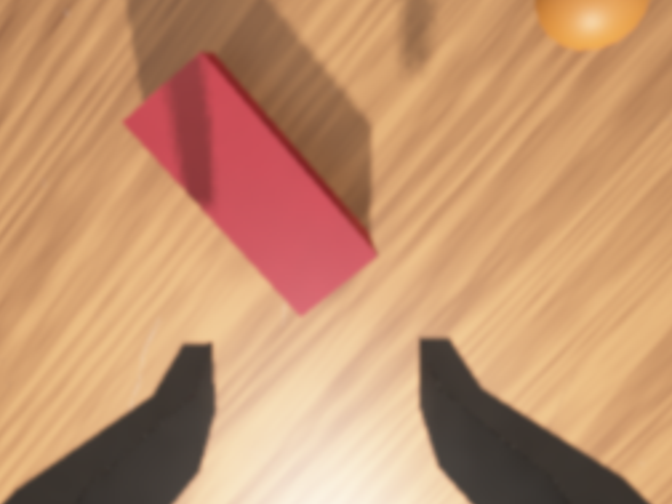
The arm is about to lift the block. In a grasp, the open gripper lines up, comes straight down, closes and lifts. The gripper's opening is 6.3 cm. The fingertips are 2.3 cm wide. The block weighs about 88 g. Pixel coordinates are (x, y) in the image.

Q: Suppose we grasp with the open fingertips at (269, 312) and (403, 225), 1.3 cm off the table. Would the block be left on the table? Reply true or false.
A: false
